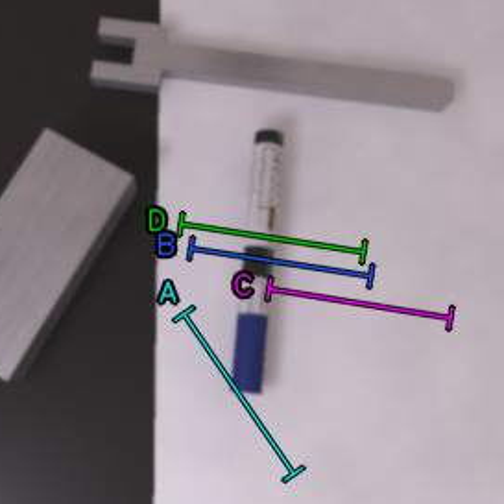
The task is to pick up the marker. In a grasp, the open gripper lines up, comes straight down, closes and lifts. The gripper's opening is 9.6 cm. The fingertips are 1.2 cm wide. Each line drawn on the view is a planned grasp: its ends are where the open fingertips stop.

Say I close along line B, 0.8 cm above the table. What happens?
It's held firmly, and lifts cleanly.
